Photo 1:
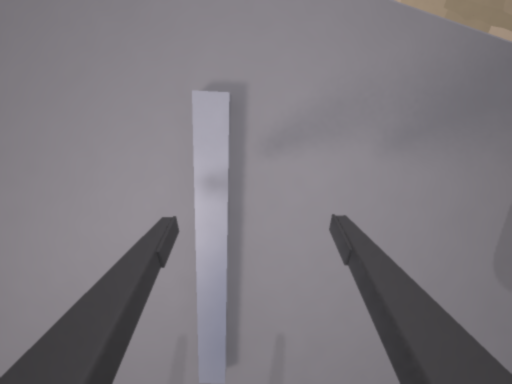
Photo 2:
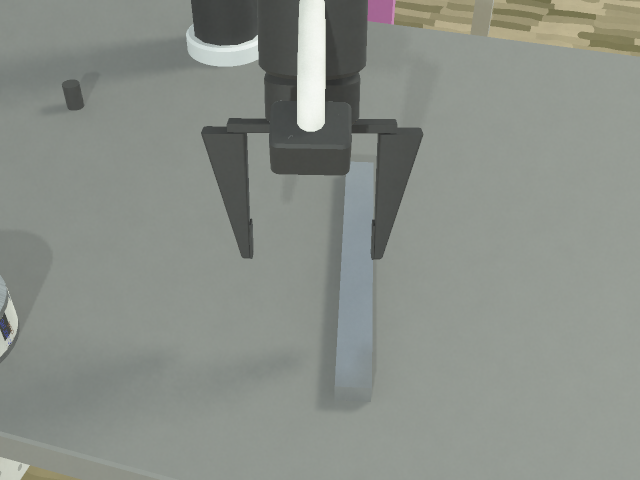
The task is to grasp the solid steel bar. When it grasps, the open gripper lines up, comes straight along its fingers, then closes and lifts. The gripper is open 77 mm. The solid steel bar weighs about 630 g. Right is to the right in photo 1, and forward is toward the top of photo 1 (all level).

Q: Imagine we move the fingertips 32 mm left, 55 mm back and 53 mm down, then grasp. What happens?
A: It's held firmly, and lifts cleanly.

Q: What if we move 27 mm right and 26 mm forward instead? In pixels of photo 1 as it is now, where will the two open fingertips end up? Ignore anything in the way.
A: (229, 172) and (390, 170)
